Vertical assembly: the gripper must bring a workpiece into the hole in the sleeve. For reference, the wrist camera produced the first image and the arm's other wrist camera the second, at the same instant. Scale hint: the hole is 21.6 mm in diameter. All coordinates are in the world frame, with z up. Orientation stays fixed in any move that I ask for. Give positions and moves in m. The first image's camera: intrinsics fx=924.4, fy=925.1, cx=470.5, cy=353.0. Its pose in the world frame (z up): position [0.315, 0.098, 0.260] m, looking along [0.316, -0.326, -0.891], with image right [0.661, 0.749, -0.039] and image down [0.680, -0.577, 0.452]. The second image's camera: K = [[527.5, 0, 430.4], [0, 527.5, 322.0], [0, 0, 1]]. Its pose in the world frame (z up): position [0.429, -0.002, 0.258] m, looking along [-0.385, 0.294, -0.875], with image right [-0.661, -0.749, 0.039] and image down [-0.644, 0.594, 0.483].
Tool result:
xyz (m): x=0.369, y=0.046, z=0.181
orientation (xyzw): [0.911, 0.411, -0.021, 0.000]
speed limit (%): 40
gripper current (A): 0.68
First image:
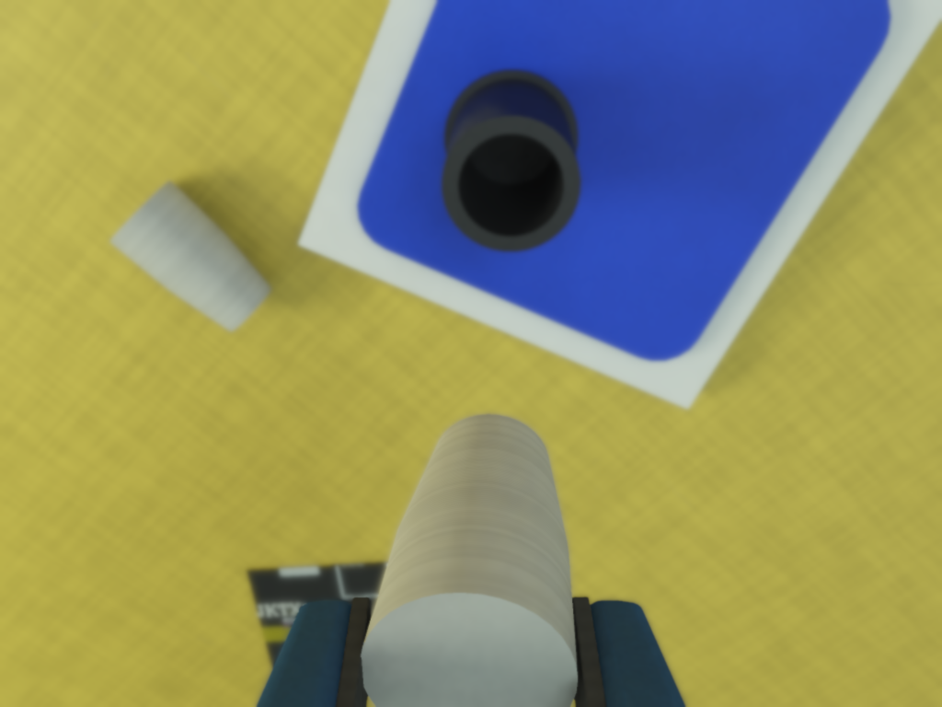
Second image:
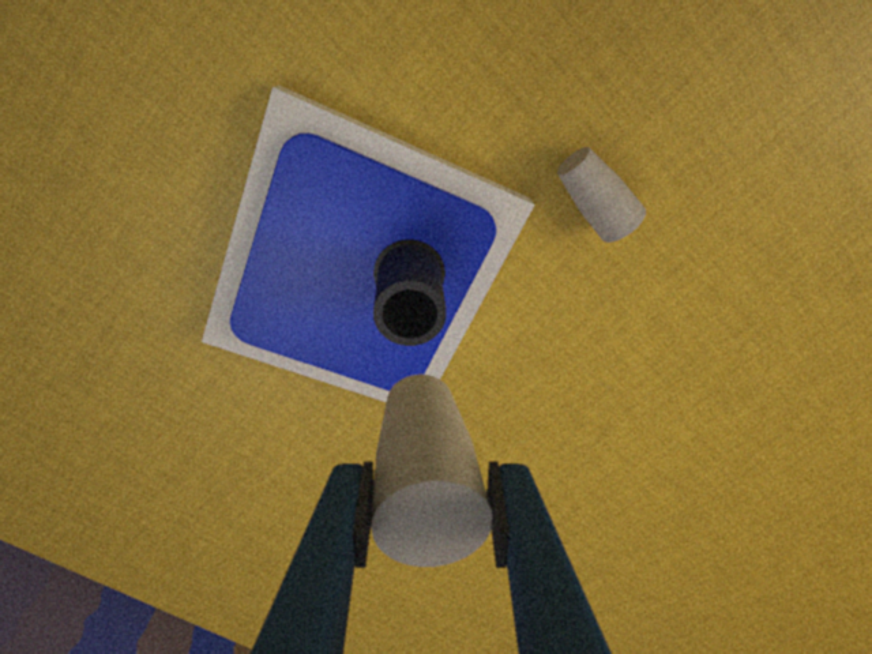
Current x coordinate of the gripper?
0.369 m
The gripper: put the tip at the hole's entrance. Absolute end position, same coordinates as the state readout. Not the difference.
x=0.358, y=0.059, z=0.104
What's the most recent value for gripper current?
0.68 A
